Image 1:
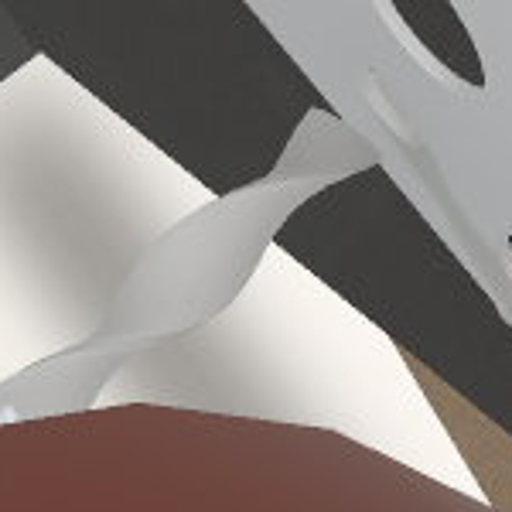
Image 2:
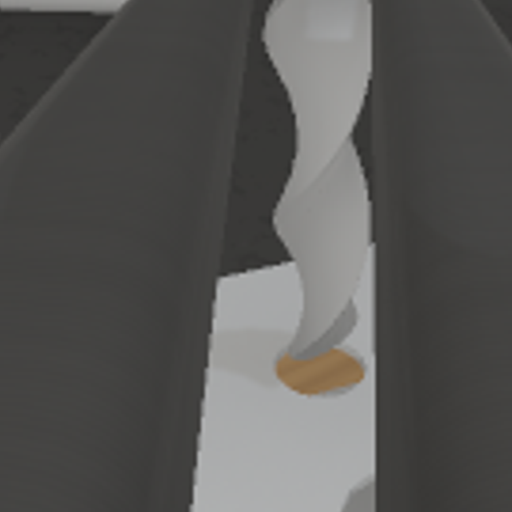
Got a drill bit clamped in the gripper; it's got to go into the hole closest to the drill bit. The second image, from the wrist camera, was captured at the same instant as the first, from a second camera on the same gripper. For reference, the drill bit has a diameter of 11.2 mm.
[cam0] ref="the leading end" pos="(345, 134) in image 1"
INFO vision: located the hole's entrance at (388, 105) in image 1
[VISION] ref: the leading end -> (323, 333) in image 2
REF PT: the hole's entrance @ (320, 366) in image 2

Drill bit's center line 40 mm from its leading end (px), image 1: (90, 365)
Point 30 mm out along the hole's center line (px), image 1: (169, 261)
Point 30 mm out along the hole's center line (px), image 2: (333, 173)
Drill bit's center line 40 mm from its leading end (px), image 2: (319, 103)
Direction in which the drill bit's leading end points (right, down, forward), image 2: [-0.02, 0.77, 0.64]
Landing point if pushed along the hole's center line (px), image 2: (321, 367)
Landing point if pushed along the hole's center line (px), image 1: (387, 104)
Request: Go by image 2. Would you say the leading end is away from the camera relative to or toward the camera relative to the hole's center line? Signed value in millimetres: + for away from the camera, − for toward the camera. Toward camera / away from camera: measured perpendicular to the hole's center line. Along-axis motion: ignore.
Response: -0.1
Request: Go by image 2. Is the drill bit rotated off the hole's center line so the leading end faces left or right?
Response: Right
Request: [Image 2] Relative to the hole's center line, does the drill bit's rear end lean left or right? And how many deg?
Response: Left, 3 degrees
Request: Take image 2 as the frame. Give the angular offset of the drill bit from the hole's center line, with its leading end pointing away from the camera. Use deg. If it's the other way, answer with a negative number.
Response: +13
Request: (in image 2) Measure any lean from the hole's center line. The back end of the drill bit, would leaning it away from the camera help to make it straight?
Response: Yes
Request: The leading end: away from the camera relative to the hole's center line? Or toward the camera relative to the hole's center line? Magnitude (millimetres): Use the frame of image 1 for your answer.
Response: Toward, 0.1 mm
